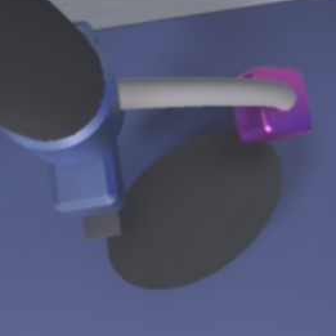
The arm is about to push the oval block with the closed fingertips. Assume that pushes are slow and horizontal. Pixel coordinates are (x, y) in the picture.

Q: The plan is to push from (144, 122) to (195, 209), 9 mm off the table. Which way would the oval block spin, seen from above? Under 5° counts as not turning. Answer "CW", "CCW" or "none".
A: none

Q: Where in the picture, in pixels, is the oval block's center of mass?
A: (195, 210)
